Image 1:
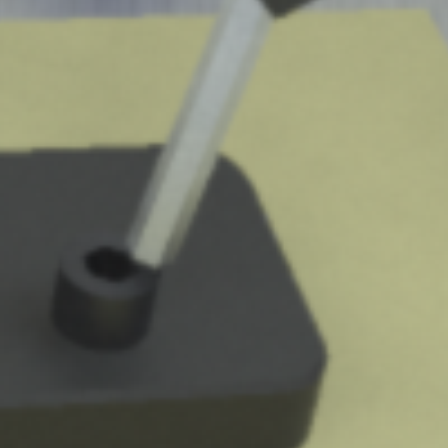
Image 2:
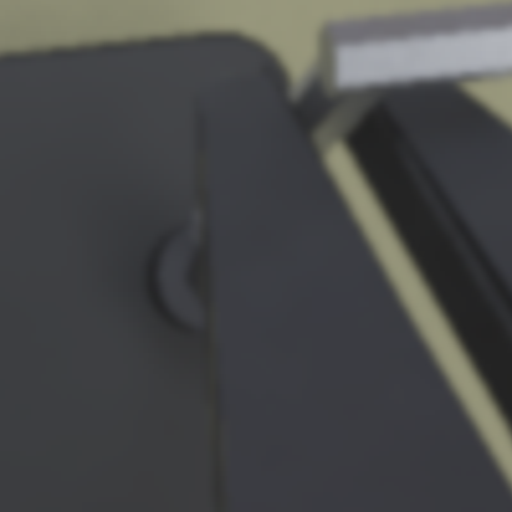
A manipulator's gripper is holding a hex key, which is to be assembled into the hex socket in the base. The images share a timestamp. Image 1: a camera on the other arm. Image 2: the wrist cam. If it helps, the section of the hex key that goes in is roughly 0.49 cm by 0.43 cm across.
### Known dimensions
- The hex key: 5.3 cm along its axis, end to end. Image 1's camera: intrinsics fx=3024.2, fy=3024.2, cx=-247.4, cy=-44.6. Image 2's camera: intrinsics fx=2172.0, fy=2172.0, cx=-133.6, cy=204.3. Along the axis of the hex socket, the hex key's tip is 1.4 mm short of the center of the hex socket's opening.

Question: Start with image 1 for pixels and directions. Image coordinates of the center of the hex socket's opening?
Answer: (110, 264)
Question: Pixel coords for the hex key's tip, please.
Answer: (149, 253)
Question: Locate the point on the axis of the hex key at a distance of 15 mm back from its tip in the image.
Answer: (198, 130)
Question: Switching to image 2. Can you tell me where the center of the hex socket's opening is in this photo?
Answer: (216, 275)
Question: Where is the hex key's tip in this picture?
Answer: (216, 232)
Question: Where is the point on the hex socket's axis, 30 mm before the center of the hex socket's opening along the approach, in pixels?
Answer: (306, 263)
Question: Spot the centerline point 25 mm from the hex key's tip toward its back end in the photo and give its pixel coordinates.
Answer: (278, 158)
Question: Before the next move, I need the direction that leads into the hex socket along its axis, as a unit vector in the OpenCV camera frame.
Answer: [-0.06, 0.06, 1.00]
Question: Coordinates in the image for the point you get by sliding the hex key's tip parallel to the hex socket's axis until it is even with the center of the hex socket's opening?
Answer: (213, 232)
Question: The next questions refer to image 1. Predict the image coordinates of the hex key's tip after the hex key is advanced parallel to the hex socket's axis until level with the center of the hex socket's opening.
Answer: (147, 263)
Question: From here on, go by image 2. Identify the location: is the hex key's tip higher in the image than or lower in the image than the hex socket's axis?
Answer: higher
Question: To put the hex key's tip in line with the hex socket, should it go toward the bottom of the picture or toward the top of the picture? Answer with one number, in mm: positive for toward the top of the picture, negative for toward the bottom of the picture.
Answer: -3.7
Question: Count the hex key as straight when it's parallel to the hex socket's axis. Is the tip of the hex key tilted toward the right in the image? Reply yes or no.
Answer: yes
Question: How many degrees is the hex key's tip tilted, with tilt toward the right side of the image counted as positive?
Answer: 1.6°
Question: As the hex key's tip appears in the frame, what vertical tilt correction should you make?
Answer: Tip tilted up
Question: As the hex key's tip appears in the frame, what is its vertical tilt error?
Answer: Tip tilted down
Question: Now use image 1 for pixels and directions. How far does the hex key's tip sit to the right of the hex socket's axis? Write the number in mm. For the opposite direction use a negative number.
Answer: 3.5
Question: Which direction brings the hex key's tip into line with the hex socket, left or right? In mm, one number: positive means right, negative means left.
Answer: -3.5
